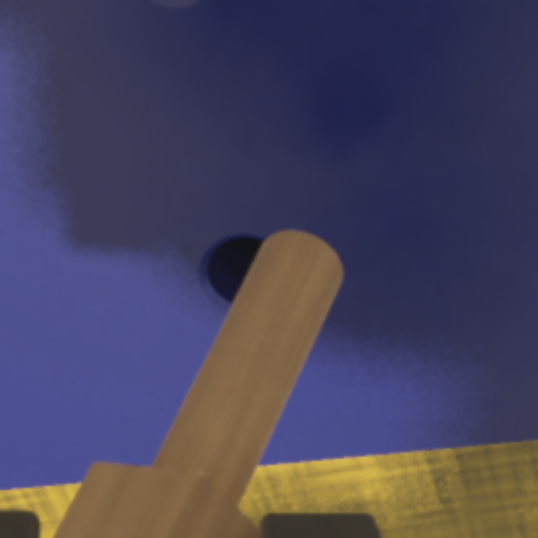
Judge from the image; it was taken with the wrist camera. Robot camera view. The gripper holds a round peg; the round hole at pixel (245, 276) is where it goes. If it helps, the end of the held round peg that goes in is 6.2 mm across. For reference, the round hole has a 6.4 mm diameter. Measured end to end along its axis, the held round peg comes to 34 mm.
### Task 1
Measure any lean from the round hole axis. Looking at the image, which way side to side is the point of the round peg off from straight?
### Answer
Right
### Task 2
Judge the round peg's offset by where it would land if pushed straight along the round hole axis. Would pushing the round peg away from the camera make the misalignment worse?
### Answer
No
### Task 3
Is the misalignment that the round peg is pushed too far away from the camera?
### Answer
No
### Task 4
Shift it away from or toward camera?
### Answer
Away
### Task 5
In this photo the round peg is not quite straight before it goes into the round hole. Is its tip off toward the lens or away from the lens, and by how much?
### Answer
Toward the lens, 14°
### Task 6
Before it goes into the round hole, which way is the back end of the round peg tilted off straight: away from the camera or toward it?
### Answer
The back end is tilted 14° away from the camera.
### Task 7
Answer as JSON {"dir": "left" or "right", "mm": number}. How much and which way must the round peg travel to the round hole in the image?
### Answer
{"dir": "left", "mm": 4}
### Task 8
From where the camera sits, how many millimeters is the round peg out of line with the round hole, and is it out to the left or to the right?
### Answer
4 mm, to the right
